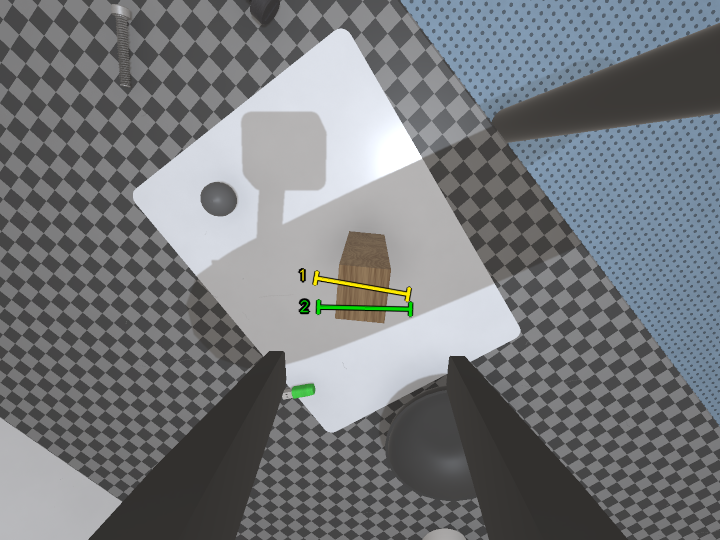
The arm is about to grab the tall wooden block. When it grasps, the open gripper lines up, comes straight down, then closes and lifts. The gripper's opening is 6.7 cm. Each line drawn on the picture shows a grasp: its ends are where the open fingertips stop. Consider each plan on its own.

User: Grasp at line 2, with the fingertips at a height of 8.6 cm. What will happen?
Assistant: It's held firmly, and lifts cleanly.

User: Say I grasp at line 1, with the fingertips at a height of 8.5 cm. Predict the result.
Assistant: It's held firmly, and lifts cleanly.
